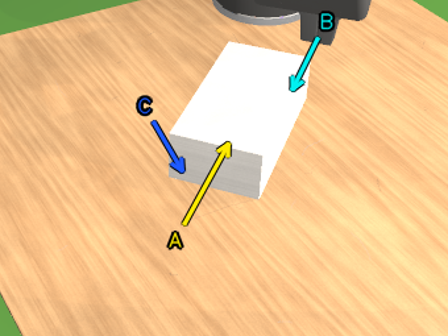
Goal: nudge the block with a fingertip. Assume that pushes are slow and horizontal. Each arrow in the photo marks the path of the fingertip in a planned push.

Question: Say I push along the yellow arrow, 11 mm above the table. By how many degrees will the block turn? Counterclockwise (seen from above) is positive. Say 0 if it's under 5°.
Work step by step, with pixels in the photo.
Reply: The push goes from (184, 223) to (228, 144).
In the photo, it goes mostly up.
The center of mass is at (242, 114).
The push's line passes through the center of mass.
Pushing up, through the center of mass, slides it with almost no turn.
Answer: 0
